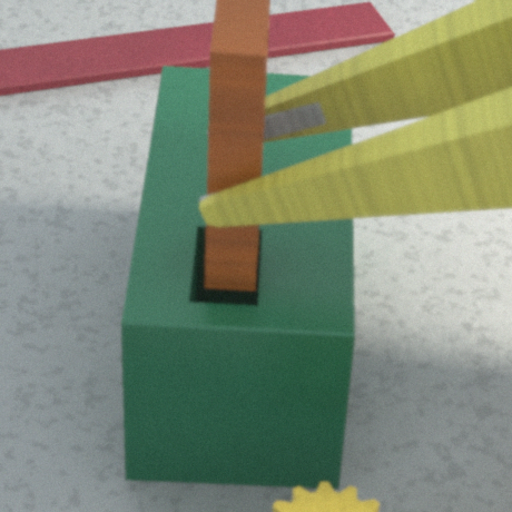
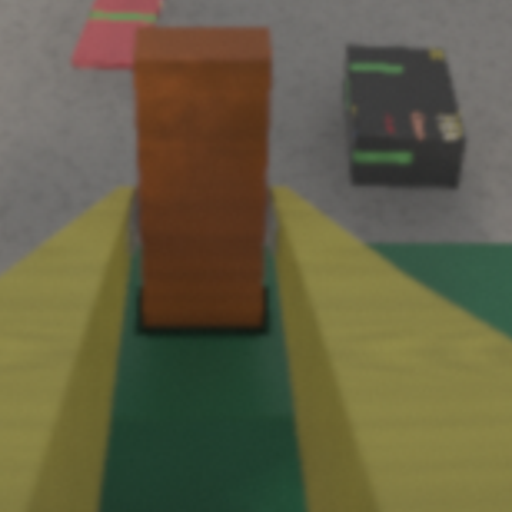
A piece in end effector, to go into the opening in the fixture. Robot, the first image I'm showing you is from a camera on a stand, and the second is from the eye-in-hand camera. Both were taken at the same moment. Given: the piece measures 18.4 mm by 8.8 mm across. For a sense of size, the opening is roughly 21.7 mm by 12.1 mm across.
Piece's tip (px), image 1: x=232, y=256
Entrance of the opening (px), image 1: x=226, y=264
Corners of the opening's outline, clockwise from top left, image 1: x=197, y=226, x=262, y=229, x=257, y=305, x=188, y=302
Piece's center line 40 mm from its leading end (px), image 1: x=239, y=67
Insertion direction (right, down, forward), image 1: [-0.10, 0.75, 0.65]
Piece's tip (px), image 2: x=202, y=305
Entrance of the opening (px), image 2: x=203, y=310
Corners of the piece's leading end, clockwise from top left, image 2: x=146, y=286, x=259, y=286, x=261, y=324, x=144, y=324
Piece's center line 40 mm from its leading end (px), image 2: x=202, y=94
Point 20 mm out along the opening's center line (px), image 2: x=203, y=214
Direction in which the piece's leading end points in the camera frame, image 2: [0.00, 0.80, 0.60]
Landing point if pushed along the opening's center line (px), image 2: x=202, y=314
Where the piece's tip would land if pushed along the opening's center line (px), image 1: x=232, y=265
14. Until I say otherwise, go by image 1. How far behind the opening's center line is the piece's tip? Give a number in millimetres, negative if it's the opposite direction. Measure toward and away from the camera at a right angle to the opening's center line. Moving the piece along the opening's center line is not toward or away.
-0.1
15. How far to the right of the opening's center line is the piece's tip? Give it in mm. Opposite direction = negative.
1.0
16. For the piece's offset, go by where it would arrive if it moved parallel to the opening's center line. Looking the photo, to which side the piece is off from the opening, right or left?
Right
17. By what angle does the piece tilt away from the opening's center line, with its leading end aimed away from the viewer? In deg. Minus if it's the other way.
0.0
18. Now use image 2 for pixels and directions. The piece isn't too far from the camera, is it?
No, it isn't.
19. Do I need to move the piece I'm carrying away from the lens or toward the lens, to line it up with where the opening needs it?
I need to move it away from the lens.
